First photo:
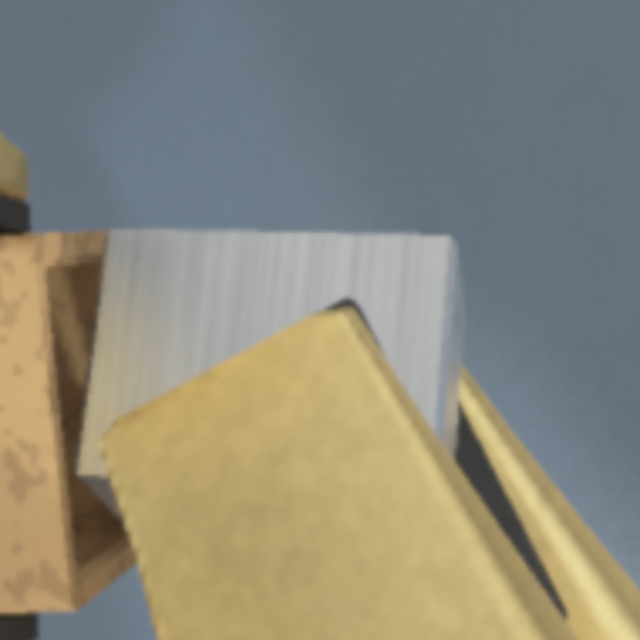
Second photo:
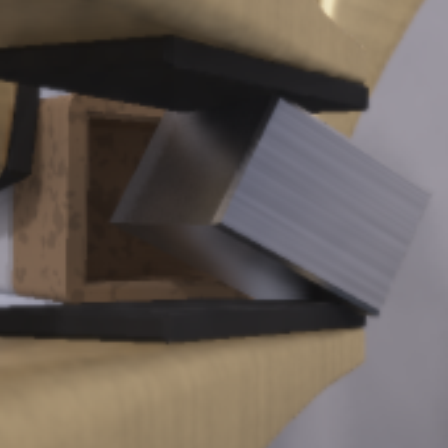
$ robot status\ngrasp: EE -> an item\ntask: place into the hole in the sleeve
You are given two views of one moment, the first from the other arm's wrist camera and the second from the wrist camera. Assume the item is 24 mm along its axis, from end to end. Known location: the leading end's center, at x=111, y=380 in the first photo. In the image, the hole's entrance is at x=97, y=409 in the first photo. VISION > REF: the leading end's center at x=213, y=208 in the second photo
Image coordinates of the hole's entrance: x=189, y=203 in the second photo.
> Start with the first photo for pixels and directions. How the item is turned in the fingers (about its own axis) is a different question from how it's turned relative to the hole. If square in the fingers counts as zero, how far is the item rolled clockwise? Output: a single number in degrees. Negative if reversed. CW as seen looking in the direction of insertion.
+26
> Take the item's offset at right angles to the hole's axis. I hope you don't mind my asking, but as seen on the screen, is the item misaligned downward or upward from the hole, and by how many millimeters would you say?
Upward, 2 mm
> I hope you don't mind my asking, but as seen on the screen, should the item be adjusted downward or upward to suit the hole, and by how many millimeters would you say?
Downward, 2 mm
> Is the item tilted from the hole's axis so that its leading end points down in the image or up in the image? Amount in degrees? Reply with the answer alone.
up, 6°
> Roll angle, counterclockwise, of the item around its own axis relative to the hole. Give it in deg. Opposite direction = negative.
-26
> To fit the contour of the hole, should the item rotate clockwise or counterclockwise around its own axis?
counterclockwise
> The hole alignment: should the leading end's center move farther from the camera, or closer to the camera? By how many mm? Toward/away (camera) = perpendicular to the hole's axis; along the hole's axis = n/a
0 mm
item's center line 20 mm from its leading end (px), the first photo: x=391, y=391
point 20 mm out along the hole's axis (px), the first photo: x=376, y=392
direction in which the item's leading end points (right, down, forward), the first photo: [-0.98, -0.05, 0.18]
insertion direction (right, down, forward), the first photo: [-0.98, 0.05, 0.20]
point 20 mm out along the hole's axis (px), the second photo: x=301, y=204
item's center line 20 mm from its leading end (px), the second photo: x=308, y=207
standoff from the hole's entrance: 1 mm
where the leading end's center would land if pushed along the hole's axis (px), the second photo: x=207, y=208
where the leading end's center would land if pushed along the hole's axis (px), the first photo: x=96, y=381
